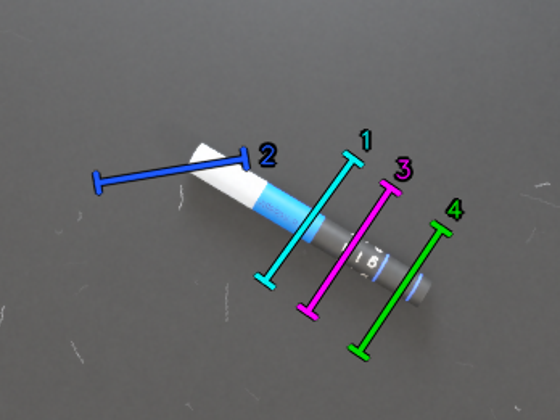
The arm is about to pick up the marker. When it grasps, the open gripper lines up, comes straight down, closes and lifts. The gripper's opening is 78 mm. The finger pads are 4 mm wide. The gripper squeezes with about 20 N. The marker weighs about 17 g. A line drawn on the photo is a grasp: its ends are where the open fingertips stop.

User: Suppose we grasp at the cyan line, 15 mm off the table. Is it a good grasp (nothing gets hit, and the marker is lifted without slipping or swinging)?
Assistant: No
